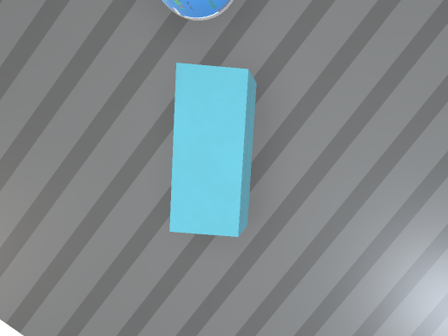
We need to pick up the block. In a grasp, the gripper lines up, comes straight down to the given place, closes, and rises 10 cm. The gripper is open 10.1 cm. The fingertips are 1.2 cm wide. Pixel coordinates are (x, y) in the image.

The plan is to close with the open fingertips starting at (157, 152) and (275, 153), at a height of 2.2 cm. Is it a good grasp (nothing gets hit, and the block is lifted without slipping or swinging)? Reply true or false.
true
